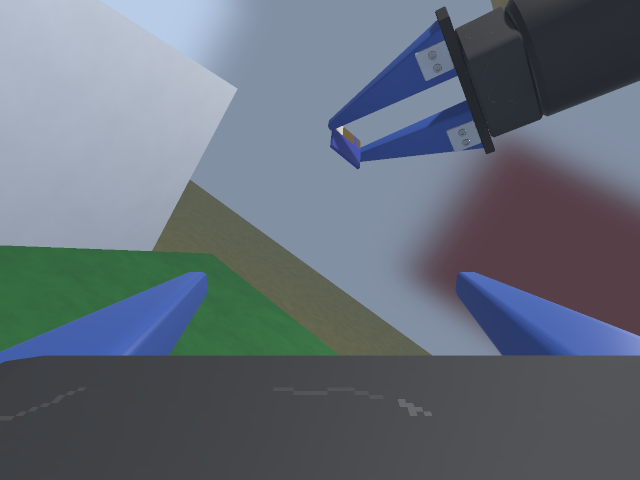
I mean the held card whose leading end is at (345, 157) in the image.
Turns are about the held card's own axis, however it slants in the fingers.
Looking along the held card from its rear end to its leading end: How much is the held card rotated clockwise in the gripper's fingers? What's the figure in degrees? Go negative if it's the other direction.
19
